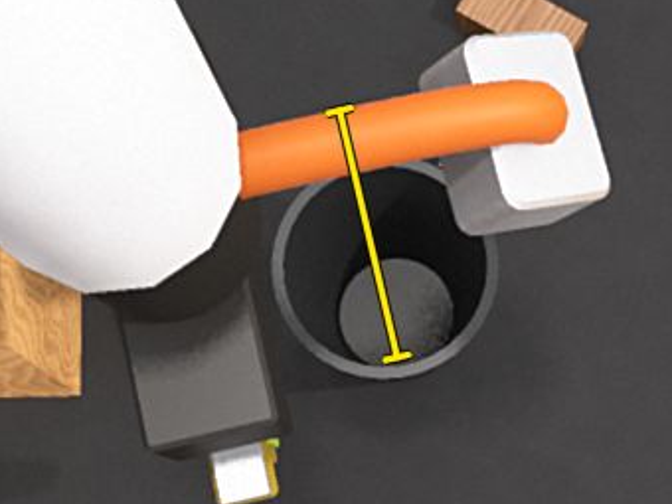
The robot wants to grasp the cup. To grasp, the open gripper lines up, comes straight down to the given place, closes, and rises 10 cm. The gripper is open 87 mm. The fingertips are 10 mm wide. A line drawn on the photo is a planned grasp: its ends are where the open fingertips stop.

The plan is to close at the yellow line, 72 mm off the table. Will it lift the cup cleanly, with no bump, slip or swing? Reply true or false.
false
